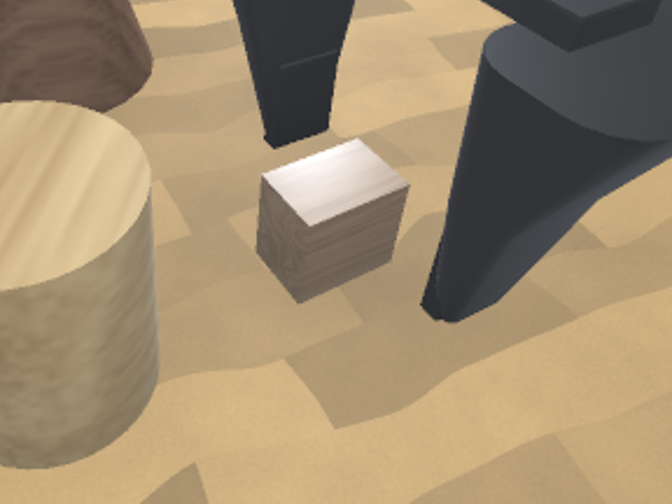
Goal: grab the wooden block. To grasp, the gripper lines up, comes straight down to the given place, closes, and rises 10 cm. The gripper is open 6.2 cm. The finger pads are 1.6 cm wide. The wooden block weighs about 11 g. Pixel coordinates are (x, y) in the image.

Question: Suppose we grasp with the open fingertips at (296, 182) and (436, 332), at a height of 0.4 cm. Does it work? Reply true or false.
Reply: true
